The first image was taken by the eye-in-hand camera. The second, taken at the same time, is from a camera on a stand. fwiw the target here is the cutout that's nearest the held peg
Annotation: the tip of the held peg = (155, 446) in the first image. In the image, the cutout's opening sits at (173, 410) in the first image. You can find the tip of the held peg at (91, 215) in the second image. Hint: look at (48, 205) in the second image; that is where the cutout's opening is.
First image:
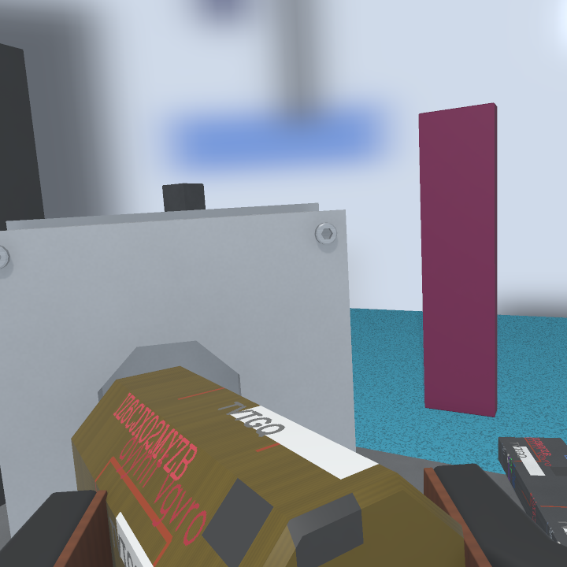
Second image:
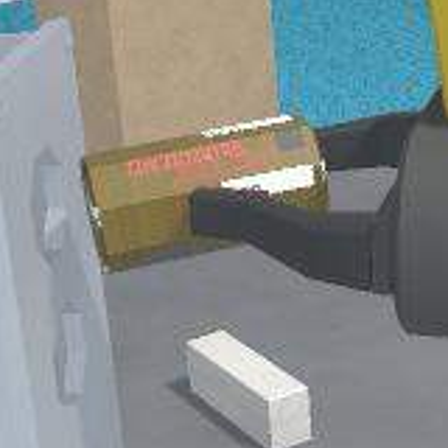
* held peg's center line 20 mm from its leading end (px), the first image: (189, 480)
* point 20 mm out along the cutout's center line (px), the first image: (171, 447)
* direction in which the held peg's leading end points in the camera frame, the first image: [-0.53, -0.03, 0.85]
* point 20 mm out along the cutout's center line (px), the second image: (114, 204)
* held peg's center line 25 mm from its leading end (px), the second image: (174, 198)
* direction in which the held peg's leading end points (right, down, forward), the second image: [-0.96, 0.21, -0.19]
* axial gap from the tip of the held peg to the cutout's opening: 14 mm
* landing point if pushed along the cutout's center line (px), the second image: (46, 216)
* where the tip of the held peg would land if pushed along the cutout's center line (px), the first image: (158, 421)
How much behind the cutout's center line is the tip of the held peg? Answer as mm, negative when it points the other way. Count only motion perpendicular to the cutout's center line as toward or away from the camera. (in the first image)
3
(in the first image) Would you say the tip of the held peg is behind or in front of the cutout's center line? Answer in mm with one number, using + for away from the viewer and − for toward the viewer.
3
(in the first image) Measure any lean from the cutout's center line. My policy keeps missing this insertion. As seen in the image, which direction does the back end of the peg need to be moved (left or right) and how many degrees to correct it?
Left, 20 degrees
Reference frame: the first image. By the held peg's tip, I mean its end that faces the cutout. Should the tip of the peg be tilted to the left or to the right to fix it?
The tip should be tilted to the right.
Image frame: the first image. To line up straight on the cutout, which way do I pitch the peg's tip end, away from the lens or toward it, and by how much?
Toward the lens, 7°
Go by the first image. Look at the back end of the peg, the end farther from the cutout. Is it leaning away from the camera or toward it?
Toward it
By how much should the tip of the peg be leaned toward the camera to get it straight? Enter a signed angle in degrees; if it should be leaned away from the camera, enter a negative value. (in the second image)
-19°
